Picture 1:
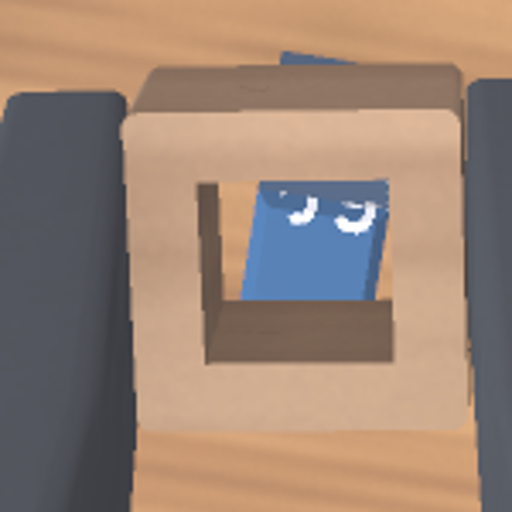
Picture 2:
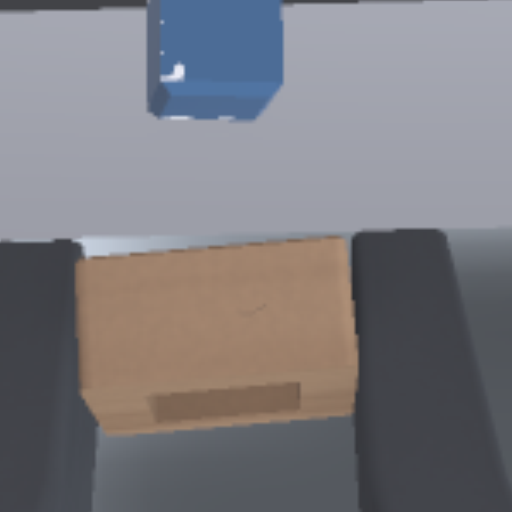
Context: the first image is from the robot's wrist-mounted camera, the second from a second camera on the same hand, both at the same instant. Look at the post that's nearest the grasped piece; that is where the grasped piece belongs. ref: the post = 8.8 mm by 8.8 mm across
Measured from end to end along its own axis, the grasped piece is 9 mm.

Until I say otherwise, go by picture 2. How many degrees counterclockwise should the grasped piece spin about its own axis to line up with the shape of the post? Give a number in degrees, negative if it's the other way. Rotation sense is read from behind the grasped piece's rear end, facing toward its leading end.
-10.9
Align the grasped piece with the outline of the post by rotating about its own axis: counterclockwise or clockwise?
Clockwise
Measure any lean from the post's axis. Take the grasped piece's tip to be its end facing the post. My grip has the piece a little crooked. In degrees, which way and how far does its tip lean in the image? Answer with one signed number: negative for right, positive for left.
3.5°
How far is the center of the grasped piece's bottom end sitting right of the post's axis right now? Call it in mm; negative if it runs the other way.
+0.1
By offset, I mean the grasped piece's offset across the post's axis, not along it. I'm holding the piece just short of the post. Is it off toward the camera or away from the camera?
It's off away from the camera.
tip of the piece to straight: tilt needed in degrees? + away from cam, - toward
-5.6°
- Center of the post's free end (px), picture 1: (313, 268)
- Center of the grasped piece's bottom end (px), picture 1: (309, 215)
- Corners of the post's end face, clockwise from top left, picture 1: (268, 206), (375, 223), (357, 328), (251, 312)
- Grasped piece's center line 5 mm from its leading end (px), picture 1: (302, 245)
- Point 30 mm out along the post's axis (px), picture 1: (302, 431)
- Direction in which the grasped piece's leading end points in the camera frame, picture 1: [0.05, -0.16, 0.99]
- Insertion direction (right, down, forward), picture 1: [-0.01, -0.06, 1.00]
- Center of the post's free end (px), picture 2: (213, 108)
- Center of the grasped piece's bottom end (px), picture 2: (216, 279)
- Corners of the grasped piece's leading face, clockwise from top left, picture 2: (72, 257), (346, 233), (341, 298), (102, 319)
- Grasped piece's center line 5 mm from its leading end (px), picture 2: (221, 345)
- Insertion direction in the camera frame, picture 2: [-0.02, -0.95, 0.31]
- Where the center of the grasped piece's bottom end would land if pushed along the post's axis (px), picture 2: (214, 129)
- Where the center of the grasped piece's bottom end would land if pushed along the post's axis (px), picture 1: (312, 169)
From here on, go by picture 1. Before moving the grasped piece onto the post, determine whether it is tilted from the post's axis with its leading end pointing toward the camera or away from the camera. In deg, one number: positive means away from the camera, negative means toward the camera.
-5.8
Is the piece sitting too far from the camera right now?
No
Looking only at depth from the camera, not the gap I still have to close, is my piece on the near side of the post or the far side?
It's on the near side.
